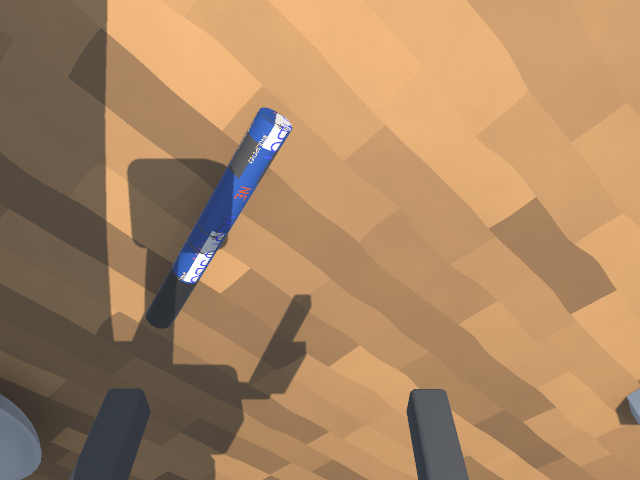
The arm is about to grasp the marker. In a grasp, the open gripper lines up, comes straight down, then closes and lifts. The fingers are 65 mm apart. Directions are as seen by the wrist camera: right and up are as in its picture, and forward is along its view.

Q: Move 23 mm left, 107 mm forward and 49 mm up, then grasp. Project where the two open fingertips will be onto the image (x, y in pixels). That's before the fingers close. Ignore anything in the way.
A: (182, 222) and (317, 222)

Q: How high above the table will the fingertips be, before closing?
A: 13 mm

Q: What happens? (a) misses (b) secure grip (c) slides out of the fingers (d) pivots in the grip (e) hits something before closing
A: c
